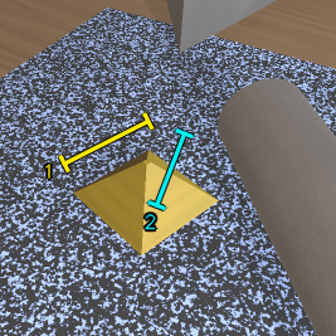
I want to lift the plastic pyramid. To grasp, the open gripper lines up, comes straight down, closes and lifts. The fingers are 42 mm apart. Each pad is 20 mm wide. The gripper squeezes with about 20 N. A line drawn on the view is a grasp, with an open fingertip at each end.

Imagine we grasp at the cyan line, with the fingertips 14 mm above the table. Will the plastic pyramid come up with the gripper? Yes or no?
No
